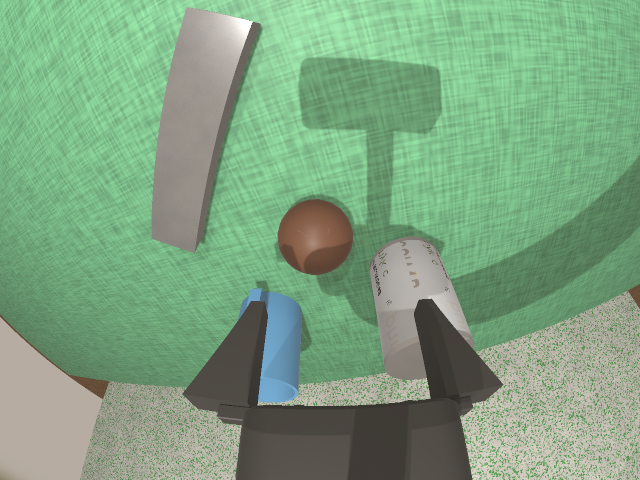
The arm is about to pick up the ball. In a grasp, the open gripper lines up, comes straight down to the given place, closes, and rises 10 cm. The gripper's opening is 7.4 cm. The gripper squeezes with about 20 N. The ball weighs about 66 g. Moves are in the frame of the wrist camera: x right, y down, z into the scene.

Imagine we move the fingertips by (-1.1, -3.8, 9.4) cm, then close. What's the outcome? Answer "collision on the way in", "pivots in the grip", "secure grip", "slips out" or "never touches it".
secure grip
